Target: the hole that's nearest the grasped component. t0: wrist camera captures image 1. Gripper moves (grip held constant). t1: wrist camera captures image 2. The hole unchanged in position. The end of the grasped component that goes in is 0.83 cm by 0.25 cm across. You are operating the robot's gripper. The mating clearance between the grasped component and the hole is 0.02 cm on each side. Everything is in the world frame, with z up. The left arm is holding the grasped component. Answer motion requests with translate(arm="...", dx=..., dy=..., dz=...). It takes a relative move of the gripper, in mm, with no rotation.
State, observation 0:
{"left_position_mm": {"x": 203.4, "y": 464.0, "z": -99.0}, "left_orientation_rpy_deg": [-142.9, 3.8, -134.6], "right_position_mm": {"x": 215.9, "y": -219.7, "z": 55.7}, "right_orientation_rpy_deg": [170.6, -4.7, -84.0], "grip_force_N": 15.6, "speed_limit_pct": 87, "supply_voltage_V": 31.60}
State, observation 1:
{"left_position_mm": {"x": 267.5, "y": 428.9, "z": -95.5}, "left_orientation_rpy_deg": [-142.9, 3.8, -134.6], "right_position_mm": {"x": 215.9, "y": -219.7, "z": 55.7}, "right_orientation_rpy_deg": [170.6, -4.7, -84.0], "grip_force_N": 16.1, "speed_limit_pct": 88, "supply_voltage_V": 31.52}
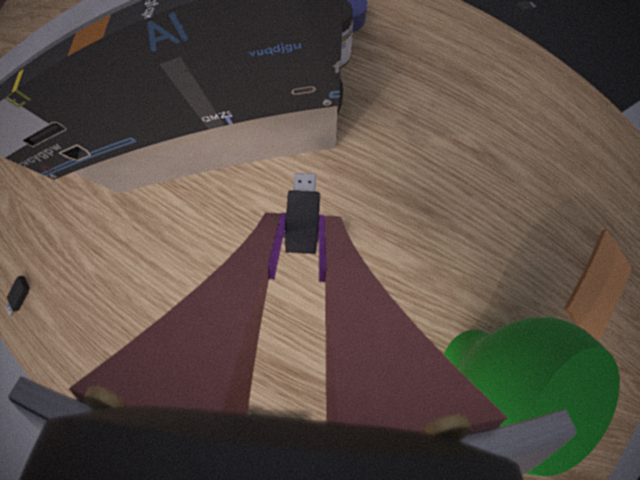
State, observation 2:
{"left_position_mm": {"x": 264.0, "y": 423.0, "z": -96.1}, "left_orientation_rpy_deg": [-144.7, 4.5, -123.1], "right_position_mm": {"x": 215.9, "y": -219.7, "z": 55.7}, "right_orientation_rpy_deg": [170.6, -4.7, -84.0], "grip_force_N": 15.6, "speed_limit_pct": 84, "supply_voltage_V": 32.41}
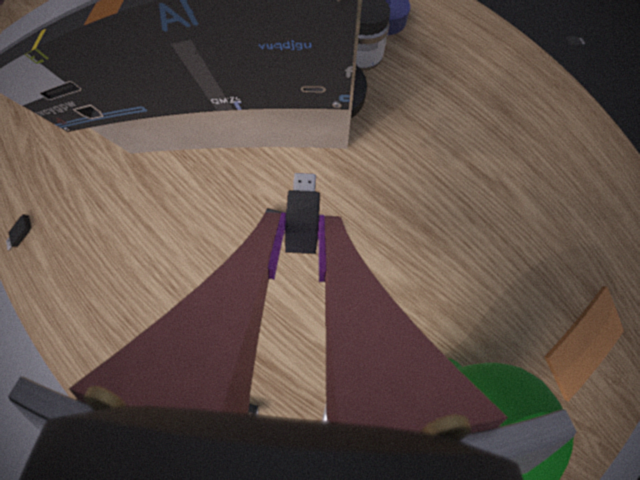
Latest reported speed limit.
84%

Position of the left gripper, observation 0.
{"x": 203.4, "y": 464.0, "z": -99.0}

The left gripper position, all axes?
{"x": 264.0, "y": 423.0, "z": -96.1}
